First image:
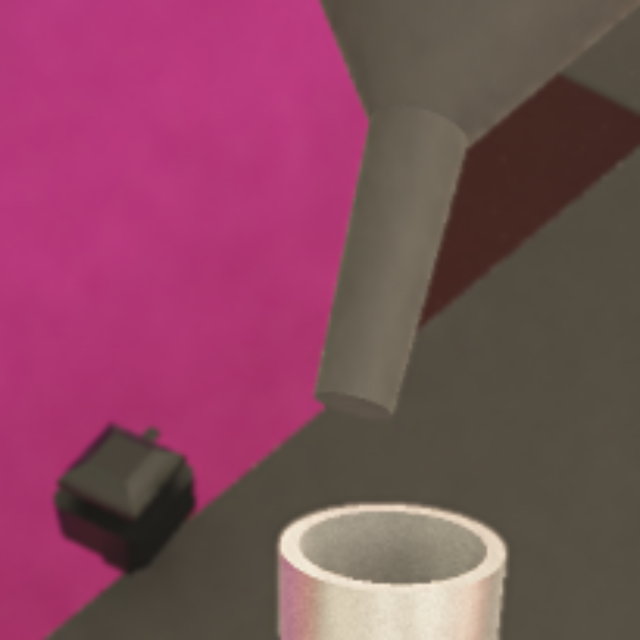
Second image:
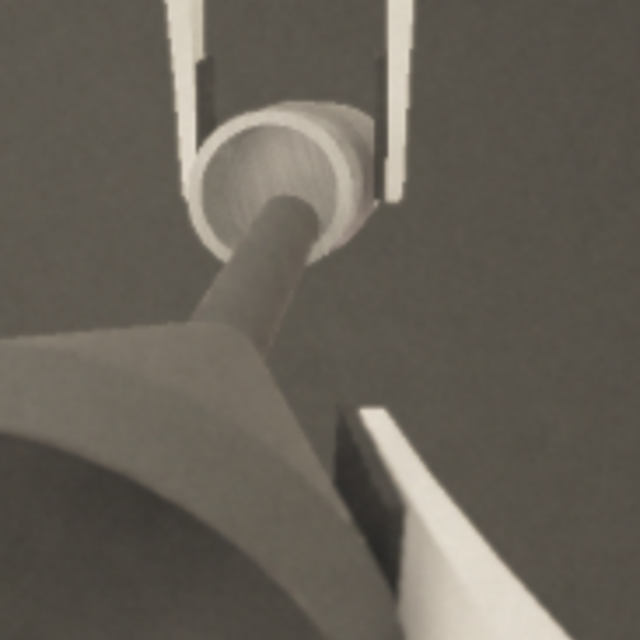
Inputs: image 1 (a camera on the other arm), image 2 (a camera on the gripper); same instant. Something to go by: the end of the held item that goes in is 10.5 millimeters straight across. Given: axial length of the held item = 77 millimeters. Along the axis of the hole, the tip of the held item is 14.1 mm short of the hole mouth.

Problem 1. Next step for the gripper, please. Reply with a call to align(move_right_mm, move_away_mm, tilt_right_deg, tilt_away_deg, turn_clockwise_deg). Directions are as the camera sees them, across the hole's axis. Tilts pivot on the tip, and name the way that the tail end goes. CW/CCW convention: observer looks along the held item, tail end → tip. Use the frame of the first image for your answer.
align(4.7, -2.9, -11, -30, 0)
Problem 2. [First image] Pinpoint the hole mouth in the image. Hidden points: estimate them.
(393, 545)
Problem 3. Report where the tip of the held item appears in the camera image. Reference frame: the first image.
(353, 405)
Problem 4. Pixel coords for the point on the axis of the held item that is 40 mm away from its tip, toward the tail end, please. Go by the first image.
(441, 36)
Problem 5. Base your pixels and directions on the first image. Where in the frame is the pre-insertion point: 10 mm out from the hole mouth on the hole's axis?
(397, 454)
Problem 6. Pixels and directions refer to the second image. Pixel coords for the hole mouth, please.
(268, 193)
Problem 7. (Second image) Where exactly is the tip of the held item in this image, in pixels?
(290, 221)
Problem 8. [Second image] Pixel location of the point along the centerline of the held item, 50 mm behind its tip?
(156, 472)
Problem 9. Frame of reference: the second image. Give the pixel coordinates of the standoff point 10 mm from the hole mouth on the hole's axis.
(259, 197)
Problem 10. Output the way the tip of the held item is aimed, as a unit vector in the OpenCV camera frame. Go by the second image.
[0.41, -0.59, 0.69]
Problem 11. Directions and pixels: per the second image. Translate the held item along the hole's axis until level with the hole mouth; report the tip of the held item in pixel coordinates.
(300, 213)
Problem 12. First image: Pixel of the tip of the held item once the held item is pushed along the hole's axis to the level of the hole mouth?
(349, 533)
